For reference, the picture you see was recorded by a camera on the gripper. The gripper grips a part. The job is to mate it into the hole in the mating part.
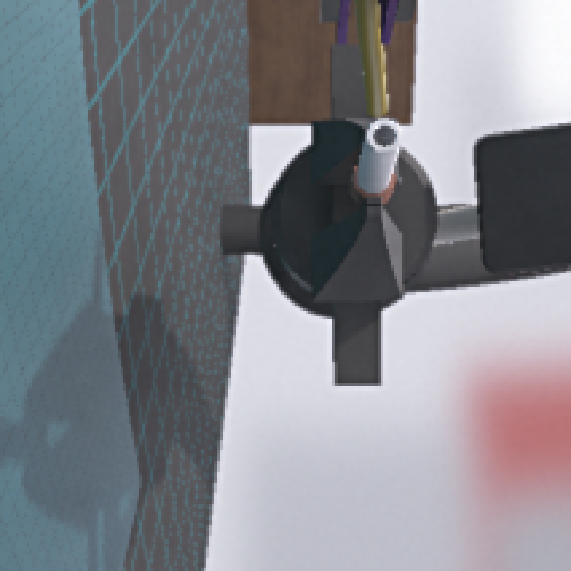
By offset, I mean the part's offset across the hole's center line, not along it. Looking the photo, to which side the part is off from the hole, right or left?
Left
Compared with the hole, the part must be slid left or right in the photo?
Right
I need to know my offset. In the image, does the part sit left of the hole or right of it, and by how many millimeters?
Left of it, 2.9 mm
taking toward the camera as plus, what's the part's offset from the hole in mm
-1.1 mm
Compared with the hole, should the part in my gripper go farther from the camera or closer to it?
It should go closer to the camera.
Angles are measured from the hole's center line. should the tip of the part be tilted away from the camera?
yes
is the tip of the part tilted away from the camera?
no
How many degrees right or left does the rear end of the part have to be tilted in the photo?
8° right.
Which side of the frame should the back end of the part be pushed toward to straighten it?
Right
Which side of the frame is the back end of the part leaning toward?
Left
